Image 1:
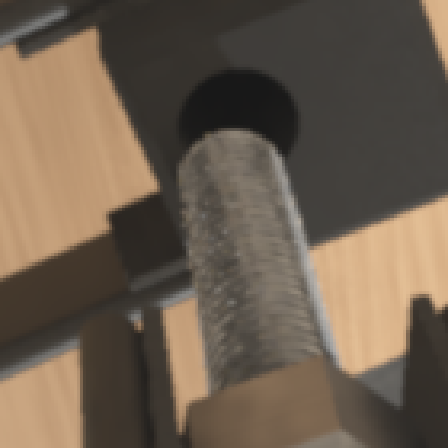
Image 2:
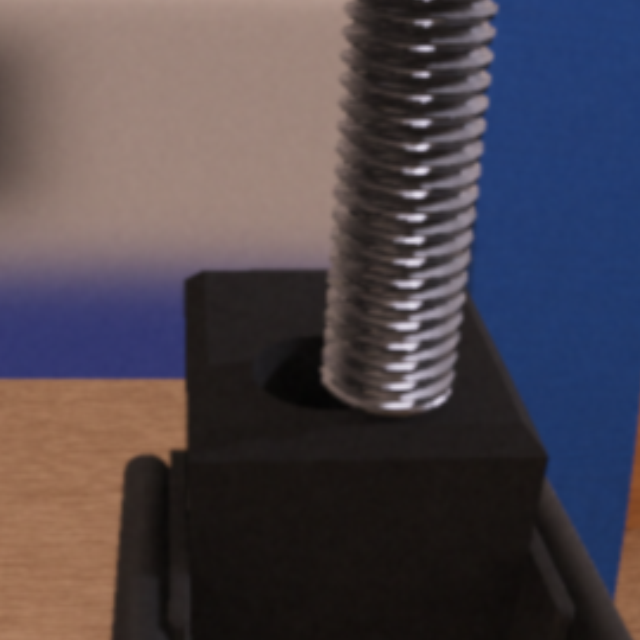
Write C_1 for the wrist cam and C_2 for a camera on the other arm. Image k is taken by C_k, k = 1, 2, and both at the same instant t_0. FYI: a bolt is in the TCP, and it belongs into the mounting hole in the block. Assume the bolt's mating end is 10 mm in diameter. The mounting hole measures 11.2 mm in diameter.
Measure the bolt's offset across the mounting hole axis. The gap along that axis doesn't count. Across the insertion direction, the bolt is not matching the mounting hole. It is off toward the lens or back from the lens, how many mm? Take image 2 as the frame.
Toward the lens, 1.6 mm.
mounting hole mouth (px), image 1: (238,125)
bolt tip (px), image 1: (231,177)
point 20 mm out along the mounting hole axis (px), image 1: (267,219)
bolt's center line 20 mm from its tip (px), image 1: (254,280)
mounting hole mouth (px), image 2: (325,371)
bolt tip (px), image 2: (386,382)
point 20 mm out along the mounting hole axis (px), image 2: (338,116)
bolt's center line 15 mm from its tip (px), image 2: (405,194)
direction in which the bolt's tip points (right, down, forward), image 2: [0.01, 0.80, 0.60]
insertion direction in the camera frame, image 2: [0.02, 0.81, 0.58]
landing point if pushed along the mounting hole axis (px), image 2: (386,387)
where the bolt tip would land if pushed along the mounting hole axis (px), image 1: (230,175)
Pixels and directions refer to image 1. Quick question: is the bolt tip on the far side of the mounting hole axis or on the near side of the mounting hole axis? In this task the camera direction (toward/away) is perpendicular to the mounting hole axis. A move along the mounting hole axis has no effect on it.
far side
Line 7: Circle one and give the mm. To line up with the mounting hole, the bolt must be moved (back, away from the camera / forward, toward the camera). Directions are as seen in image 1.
Forward, toward the camera, 4.6 mm
